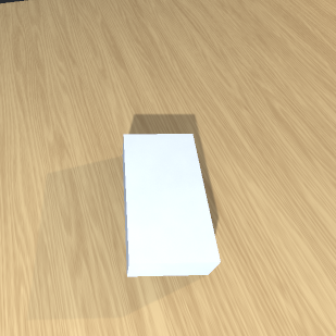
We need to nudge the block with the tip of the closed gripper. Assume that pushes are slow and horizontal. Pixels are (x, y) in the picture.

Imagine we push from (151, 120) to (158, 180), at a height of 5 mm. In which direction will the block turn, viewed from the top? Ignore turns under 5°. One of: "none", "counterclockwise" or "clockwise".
none
